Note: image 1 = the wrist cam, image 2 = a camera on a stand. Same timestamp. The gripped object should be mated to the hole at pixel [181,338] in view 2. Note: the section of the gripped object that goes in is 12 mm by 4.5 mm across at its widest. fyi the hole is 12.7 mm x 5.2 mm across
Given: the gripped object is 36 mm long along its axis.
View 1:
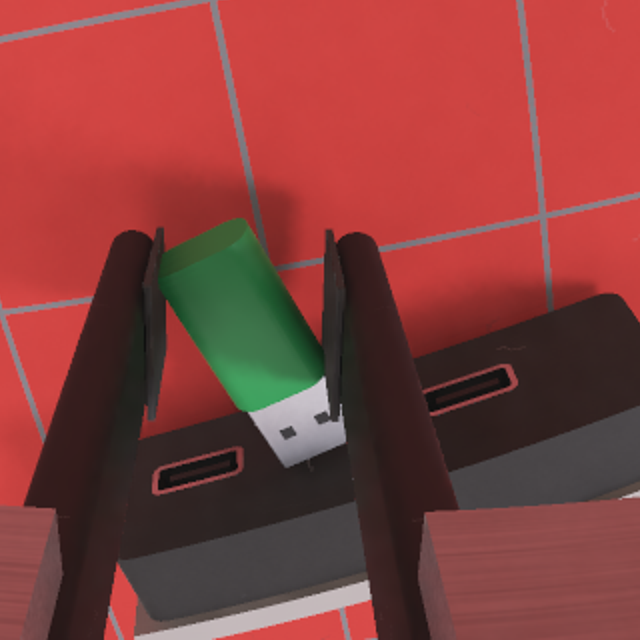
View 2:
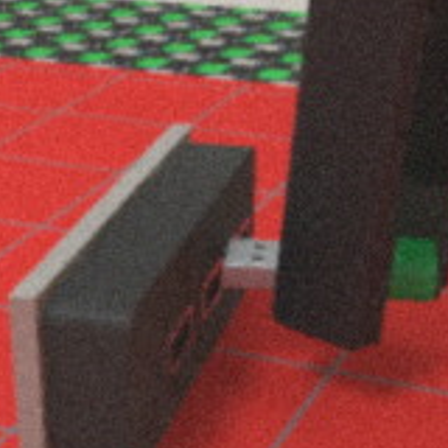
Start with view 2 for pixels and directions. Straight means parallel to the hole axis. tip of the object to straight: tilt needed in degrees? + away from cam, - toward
+7.9°

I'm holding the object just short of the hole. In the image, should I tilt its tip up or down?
Up

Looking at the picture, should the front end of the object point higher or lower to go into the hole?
higher

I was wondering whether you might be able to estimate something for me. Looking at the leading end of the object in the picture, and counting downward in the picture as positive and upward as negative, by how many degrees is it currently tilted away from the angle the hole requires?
+3.8°

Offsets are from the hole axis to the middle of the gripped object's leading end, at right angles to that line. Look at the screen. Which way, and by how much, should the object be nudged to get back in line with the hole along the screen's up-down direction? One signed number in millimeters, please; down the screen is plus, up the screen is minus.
+13.7 mm

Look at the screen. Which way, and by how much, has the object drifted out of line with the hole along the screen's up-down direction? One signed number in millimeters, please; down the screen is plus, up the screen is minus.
-13.7 mm

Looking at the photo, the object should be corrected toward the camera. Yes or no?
Yes

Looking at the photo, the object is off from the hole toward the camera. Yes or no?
No

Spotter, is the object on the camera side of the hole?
No
